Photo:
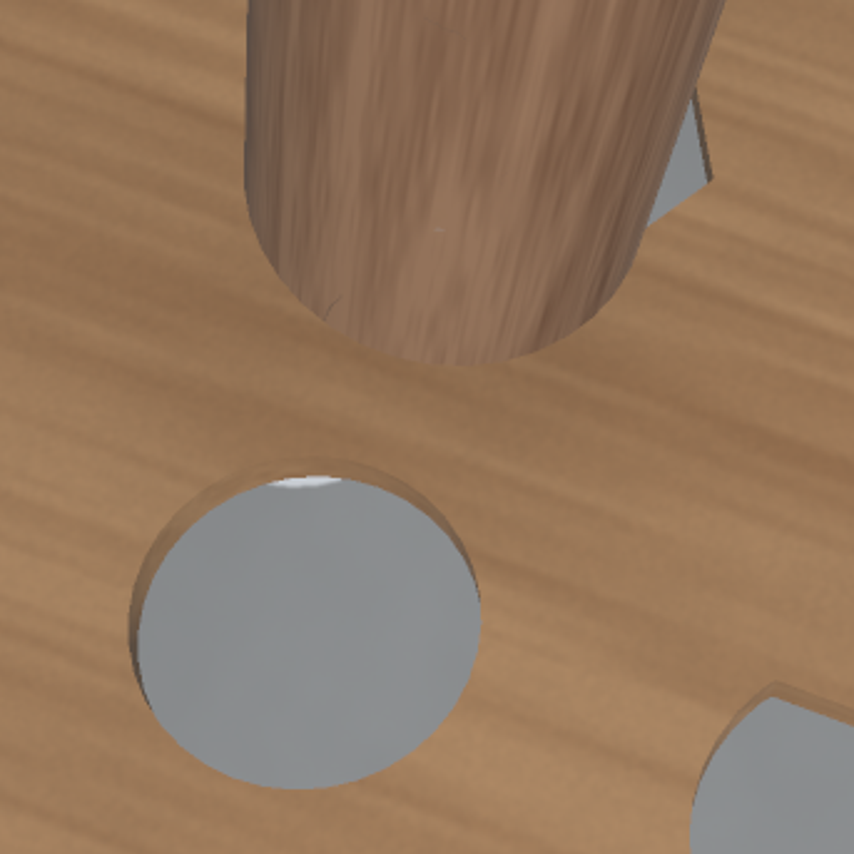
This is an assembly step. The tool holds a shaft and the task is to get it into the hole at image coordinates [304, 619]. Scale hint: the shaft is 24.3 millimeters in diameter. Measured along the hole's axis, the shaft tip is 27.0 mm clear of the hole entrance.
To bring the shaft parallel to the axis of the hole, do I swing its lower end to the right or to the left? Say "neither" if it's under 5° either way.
right
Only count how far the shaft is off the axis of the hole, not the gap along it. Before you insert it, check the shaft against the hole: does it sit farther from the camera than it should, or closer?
Farther
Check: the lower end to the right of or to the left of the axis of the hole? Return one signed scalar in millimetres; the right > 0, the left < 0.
14.9
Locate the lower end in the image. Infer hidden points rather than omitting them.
(445, 193)
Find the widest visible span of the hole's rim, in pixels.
354
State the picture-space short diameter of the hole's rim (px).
329
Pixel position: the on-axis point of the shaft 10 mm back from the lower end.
(461, 105)
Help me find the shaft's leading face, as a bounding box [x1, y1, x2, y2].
[268, 40, 618, 352]
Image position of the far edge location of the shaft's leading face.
(410, 40)
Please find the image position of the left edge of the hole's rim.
(130, 657)
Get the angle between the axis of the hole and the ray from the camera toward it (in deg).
20
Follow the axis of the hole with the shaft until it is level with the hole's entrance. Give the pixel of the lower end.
(468, 383)
